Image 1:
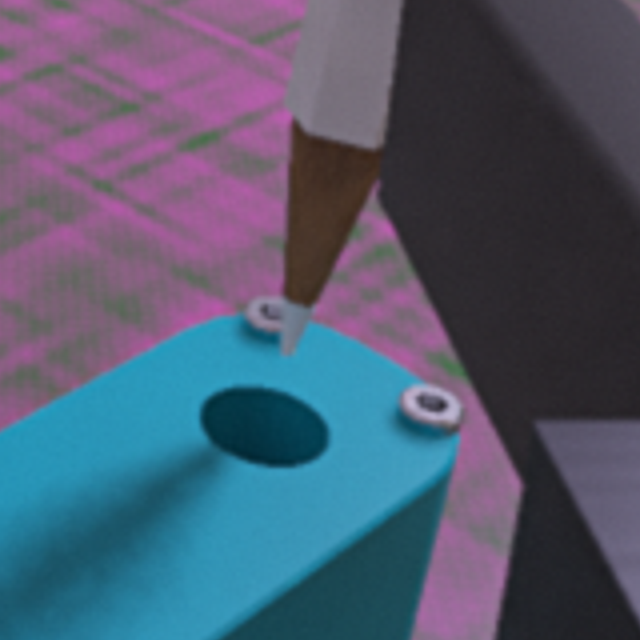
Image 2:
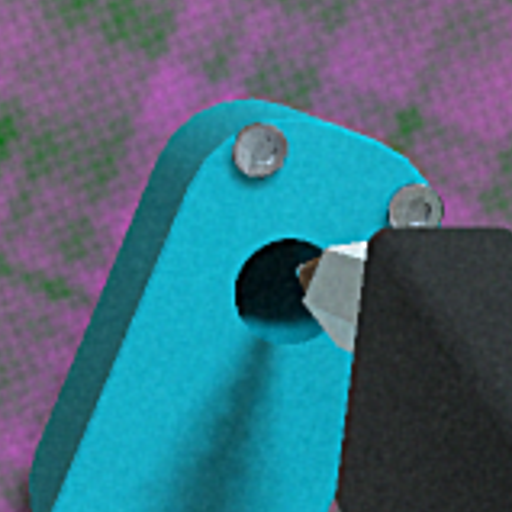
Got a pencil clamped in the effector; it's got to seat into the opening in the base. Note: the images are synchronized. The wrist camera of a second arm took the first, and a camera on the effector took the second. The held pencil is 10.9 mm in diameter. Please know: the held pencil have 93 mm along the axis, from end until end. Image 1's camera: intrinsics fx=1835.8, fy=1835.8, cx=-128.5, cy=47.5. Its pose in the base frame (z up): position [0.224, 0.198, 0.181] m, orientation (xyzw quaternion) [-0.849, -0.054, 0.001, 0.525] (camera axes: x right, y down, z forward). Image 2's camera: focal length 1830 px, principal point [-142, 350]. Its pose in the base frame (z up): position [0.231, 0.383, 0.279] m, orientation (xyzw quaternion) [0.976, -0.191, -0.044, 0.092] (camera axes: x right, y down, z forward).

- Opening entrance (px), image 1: [264, 425]
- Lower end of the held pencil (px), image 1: [286, 353]
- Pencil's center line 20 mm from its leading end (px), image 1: [334, 163]
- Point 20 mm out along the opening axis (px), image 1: [298, 243]
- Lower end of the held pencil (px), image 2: [301, 270]
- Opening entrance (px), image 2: [288, 292]
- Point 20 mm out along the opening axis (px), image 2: [324, 324]
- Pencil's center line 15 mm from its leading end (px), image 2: [335, 283]
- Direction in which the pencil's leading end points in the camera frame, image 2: [0.01, -0.13, 0.99]
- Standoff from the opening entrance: 6.2 mm
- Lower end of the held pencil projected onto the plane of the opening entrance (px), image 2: [291, 262]
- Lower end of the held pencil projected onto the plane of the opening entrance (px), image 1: [276, 406]
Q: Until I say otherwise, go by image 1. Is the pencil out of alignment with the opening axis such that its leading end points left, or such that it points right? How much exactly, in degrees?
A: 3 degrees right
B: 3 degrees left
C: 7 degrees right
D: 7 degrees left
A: B
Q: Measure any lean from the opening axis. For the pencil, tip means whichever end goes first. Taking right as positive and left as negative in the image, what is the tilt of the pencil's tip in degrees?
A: -3°
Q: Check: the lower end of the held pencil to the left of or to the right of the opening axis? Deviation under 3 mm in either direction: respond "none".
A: none
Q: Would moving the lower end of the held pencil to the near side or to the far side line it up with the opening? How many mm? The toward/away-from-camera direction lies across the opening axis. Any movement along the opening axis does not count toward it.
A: 3.3 mm to the near side
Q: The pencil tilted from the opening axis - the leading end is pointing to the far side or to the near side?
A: Near side
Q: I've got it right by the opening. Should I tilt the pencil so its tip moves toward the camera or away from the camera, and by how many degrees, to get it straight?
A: Tip away from the camera, 3°
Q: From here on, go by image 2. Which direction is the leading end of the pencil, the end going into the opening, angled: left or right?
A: left
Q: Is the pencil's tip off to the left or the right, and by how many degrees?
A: The left, 2°
